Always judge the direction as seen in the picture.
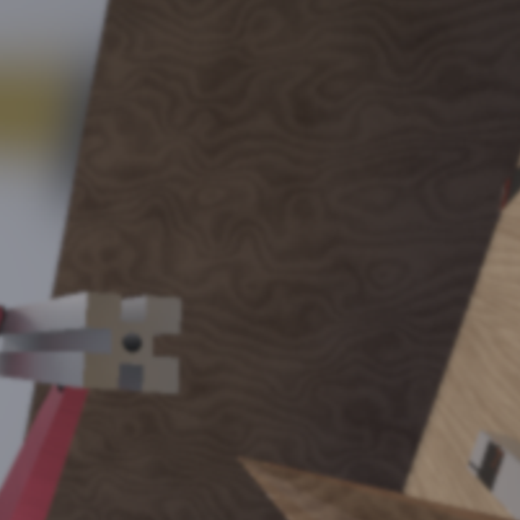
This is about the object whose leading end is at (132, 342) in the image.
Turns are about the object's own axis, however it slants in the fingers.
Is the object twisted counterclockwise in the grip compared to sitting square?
yes
